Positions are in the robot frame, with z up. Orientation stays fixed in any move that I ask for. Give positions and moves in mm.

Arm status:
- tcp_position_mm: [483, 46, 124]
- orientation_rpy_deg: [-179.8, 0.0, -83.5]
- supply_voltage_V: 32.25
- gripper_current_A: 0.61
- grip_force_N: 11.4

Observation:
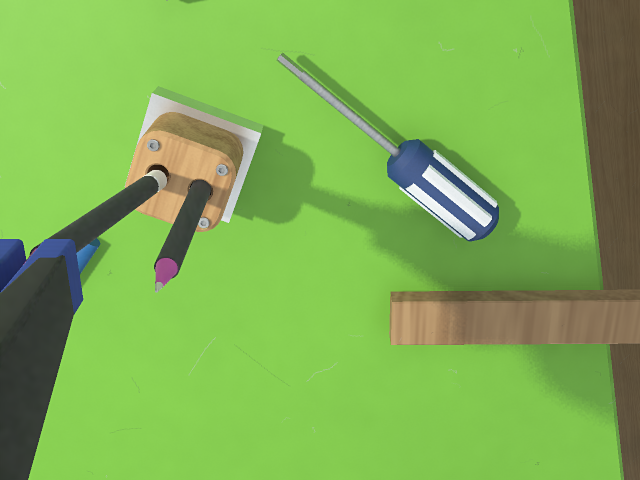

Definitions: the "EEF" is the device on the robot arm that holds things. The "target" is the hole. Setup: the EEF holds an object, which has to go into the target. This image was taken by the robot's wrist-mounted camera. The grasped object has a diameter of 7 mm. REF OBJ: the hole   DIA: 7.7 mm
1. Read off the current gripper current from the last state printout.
0.61 A

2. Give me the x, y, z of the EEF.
[483, 46, 124]
